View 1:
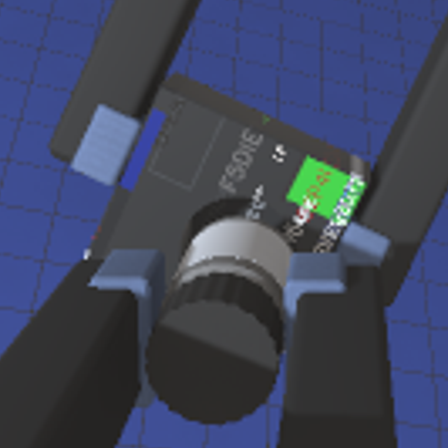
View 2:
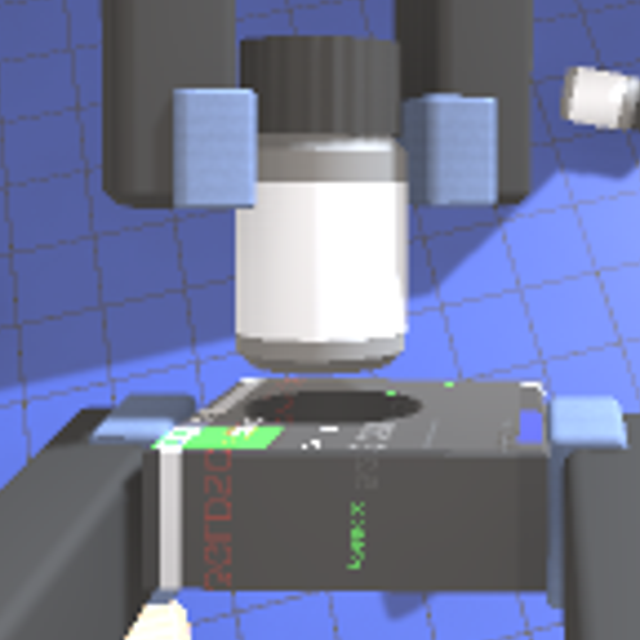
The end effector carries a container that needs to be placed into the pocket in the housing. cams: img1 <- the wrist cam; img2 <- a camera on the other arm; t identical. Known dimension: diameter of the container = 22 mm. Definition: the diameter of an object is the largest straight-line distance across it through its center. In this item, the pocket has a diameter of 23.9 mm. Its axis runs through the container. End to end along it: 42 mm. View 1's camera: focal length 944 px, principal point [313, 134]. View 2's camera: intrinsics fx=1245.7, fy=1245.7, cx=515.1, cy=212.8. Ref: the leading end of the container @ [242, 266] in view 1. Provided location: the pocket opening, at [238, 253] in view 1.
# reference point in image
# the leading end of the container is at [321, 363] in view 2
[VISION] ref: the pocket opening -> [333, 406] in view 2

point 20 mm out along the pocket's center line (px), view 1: [225, 291]
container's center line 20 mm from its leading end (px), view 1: [229, 306]
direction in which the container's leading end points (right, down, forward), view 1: [0.04, -0.22, 0.97]
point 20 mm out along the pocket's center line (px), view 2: [333, 254]
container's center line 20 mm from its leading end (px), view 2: [322, 211]
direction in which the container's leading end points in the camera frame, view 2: [-0.01, 1.00, 0.04]
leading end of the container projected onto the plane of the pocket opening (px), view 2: [321, 406]
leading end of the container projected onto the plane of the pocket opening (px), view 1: [245, 256]
